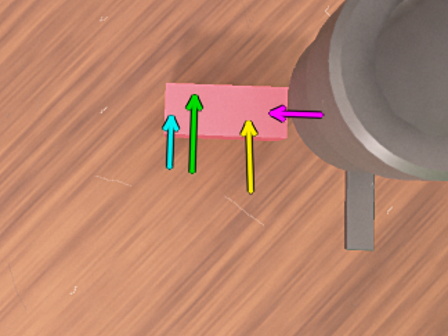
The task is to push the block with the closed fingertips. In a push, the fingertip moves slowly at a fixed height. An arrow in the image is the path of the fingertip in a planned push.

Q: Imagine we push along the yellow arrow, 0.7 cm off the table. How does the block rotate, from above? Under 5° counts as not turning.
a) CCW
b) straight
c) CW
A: a

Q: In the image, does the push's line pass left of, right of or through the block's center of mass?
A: Right of it

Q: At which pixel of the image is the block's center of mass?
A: (223, 113)

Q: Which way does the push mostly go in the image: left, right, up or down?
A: up

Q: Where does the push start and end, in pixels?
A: From (250, 191) to (248, 123)
